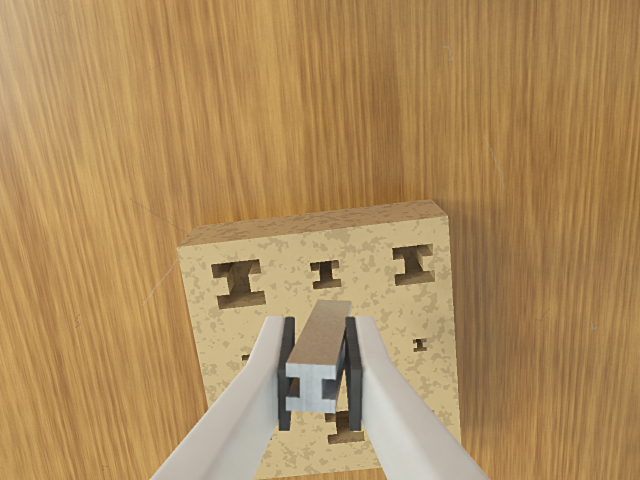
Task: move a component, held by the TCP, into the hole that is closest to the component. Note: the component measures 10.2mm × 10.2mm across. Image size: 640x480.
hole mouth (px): (325, 274)
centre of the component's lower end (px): (334, 316)
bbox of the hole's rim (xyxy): [310, 260, 341, 289]
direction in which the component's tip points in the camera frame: [0.12, -0.14, 0.98]
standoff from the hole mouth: 39.4 mm
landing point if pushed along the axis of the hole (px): (332, 273)

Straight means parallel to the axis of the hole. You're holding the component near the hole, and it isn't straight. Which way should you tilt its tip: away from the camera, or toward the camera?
toward

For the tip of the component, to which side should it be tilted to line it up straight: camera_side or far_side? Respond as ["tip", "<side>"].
["tip", "camera_side"]

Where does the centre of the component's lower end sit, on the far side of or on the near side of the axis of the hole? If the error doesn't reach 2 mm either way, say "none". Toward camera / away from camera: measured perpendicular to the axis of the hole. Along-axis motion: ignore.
none

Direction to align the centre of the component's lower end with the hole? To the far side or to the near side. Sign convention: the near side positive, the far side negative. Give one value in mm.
-0.5

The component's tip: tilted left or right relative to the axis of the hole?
right

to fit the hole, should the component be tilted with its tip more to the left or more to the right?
left

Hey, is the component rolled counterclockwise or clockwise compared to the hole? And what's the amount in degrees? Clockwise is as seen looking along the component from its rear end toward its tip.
7° clockwise

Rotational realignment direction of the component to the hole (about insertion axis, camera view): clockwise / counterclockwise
counterclockwise
